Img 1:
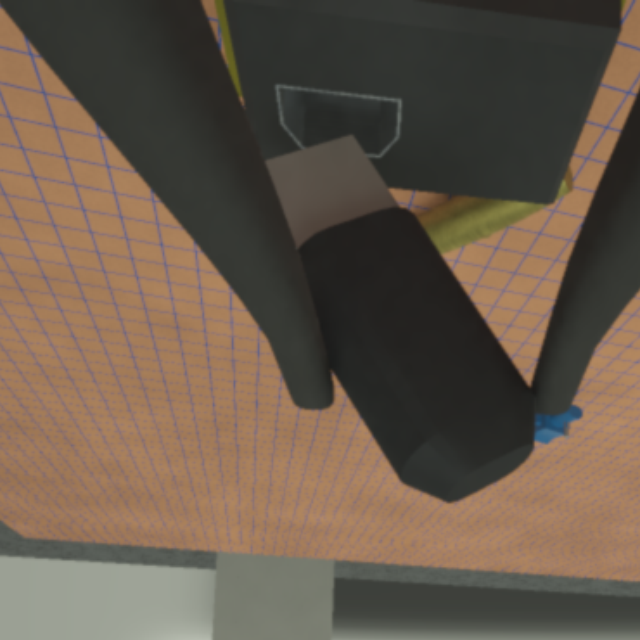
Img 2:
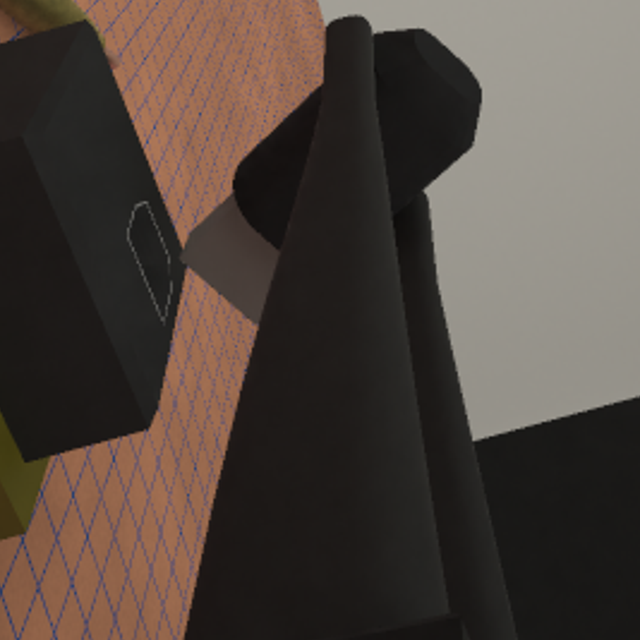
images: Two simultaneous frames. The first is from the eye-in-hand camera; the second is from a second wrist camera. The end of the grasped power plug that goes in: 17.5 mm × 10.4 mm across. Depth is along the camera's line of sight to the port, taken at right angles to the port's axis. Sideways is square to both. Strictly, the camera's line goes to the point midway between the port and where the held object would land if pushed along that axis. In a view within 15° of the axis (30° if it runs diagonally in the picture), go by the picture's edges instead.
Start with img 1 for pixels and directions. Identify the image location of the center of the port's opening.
[340, 124]
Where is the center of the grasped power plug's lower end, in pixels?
[300, 179]
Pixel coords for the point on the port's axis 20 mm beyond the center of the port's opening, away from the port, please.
[335, 239]
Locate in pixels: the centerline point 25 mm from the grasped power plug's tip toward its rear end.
[382, 306]
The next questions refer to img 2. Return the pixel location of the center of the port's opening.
[151, 254]
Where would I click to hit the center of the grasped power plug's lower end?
[224, 270]
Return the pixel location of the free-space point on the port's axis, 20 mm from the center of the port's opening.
[262, 224]
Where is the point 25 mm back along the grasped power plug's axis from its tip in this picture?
[320, 182]
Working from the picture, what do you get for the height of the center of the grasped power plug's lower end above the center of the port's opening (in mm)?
11.6
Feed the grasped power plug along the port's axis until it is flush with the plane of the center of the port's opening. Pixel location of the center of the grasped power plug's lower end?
[161, 287]
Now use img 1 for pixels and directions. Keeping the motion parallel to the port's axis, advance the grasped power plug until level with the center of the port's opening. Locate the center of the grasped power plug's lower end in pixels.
[303, 111]
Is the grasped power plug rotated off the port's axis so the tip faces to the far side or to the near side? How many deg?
9° to the far side
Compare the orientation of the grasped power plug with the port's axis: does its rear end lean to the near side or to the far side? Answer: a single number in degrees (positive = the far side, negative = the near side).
-9
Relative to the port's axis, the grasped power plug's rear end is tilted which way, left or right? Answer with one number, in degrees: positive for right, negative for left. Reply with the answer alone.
31
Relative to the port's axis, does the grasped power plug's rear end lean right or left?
right
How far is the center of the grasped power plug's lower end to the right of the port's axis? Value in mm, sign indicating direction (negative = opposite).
-5.8
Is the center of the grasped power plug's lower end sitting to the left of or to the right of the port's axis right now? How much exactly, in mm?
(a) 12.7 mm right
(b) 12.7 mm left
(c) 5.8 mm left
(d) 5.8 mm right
c
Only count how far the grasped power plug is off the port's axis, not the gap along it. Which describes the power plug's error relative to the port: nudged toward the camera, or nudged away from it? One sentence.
It's nudged toward the camera.
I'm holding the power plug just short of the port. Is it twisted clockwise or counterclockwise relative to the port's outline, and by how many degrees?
Clockwise, 6 degrees.
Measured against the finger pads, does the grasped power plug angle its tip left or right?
left
